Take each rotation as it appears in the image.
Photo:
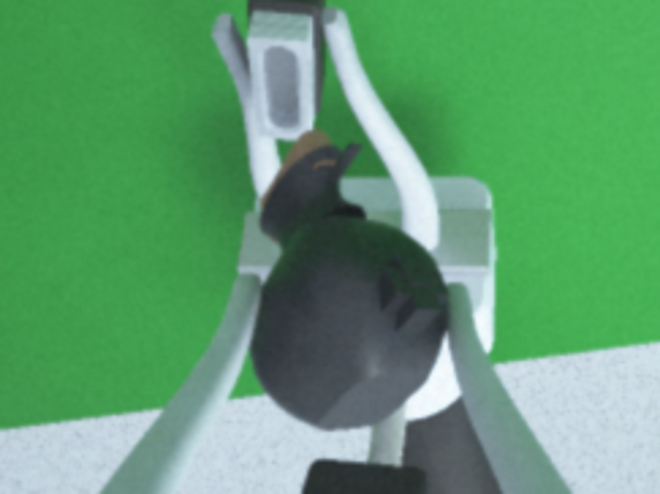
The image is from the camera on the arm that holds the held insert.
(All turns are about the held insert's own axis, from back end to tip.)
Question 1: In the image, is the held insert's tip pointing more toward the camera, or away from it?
away

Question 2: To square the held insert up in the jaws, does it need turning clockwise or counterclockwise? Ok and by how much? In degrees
counterclockwise, 28 degrees

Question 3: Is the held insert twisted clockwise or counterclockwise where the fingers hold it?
clockwise
